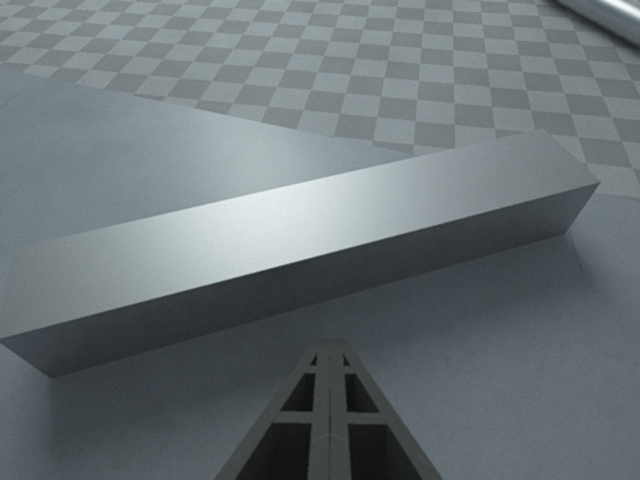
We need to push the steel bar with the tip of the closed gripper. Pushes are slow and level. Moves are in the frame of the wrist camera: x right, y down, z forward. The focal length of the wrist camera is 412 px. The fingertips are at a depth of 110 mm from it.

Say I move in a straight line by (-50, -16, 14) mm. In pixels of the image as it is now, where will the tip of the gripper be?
(162, 294)

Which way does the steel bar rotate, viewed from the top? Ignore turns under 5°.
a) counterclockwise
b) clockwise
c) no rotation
b
